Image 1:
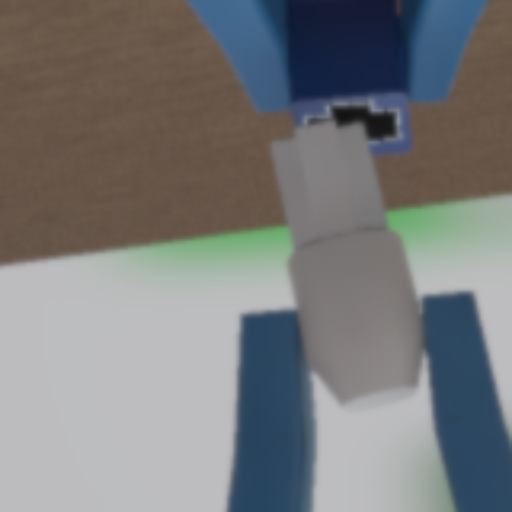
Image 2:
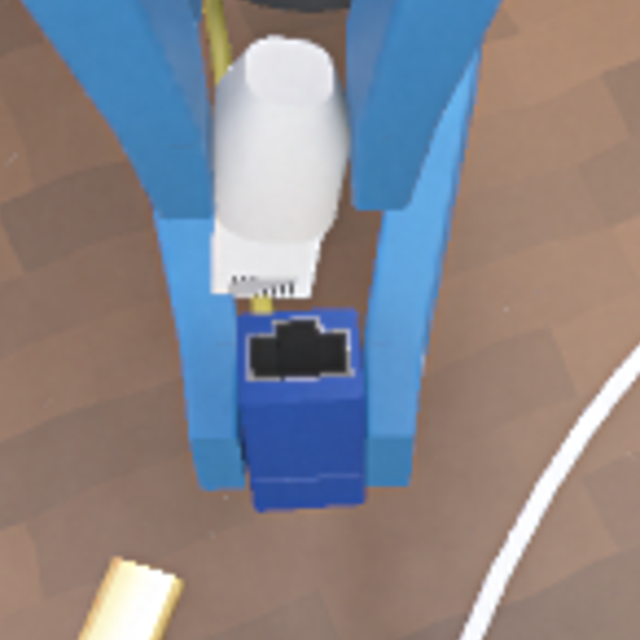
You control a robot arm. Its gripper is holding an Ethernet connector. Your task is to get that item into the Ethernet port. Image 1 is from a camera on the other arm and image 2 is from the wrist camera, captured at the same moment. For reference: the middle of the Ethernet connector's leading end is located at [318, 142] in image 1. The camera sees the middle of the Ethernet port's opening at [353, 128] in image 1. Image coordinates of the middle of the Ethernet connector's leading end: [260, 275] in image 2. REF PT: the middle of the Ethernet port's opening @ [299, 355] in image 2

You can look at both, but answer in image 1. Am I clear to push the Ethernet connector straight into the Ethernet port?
No. Tilt the Ethernet connector's rear end 9 degrees left and 6 degrees to the near side, pivoting on its tip. Shift the Ethernet connector 5 mm right and 7 mm to the far side. Then push it straight in.
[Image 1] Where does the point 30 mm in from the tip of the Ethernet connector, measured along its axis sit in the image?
[372, 369]
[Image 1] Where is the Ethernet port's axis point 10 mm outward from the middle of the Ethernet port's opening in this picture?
[358, 192]
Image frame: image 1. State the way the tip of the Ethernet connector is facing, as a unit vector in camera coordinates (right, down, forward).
[-0.25, -0.93, 0.27]
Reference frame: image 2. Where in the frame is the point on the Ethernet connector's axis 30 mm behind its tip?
[285, 98]
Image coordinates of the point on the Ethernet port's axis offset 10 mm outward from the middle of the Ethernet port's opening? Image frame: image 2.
[295, 300]
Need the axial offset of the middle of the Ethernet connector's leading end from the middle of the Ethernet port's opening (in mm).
7 mm
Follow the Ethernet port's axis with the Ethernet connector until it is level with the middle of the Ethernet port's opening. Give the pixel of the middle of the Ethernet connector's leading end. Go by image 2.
[264, 311]
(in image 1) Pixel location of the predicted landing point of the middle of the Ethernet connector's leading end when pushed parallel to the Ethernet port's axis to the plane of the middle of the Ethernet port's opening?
[316, 99]
